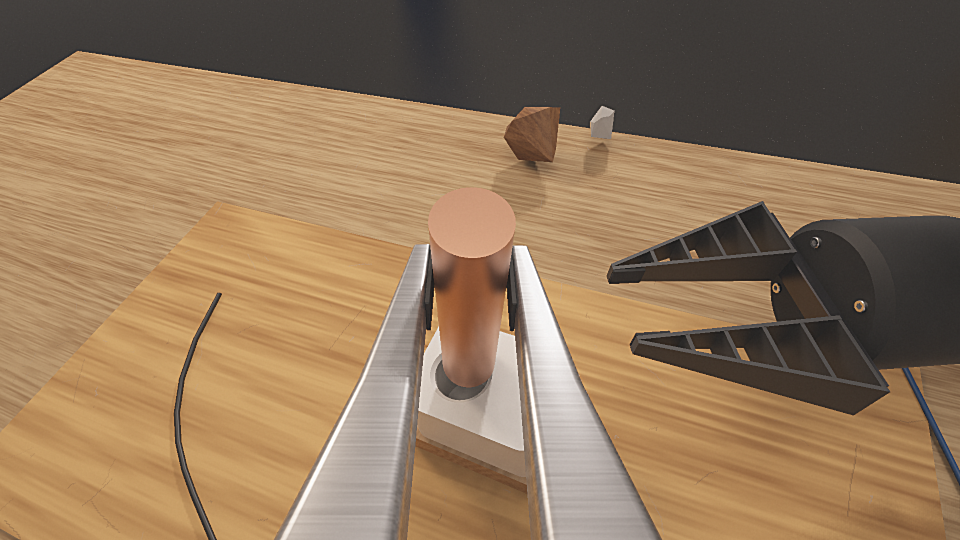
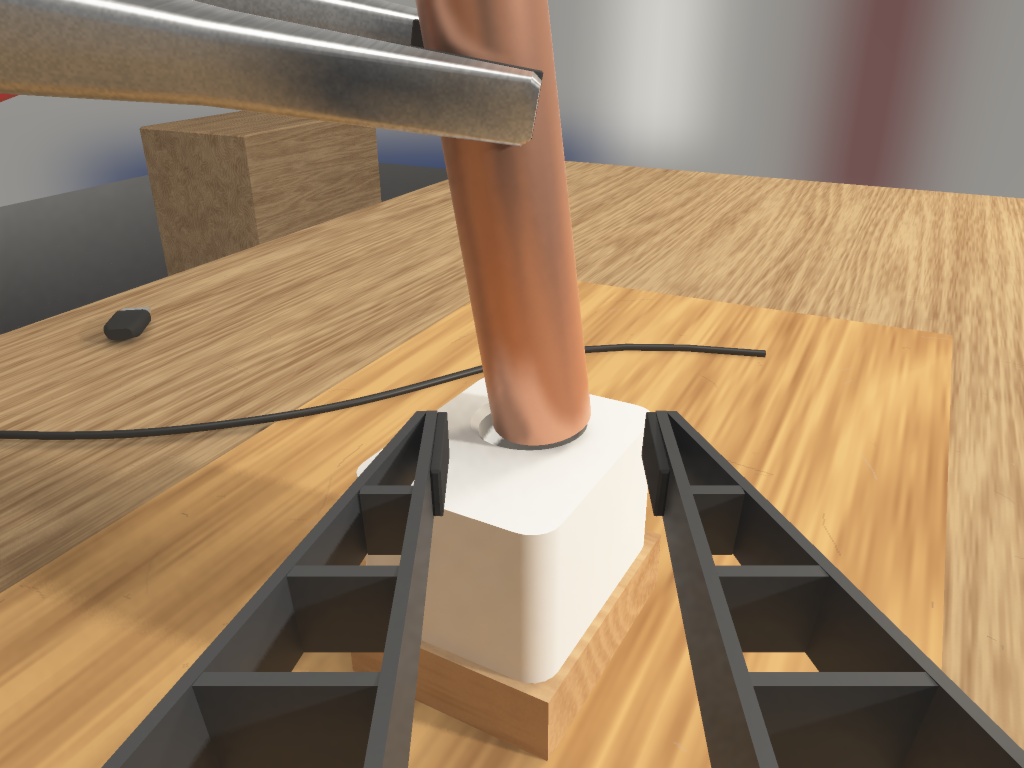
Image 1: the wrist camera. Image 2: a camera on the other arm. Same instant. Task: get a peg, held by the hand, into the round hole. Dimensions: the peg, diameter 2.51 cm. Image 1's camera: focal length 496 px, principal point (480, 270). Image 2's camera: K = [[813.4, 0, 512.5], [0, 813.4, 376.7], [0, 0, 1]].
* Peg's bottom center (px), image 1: (468, 361)
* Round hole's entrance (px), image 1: (461, 372)
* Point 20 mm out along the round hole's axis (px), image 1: (455, 352)
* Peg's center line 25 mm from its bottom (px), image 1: (469, 341)
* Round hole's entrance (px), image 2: (529, 420)
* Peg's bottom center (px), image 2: (541, 415)
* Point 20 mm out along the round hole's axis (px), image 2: (529, 350)
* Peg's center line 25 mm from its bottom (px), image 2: (529, 329)
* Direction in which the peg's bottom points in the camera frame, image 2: [0.14, 0.85, 0.51]
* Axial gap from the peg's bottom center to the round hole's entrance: 4 mm
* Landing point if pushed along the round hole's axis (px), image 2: (541, 429)
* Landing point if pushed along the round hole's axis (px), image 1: (469, 365)
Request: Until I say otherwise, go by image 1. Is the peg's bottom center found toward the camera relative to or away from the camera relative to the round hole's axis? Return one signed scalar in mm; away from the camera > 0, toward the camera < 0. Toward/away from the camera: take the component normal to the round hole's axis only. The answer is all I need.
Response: 2
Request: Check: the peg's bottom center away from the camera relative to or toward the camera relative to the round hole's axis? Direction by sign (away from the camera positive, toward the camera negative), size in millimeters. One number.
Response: 2
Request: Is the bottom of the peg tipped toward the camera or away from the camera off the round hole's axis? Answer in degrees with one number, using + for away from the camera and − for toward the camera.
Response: 8
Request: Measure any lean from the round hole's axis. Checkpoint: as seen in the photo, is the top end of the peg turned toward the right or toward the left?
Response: right
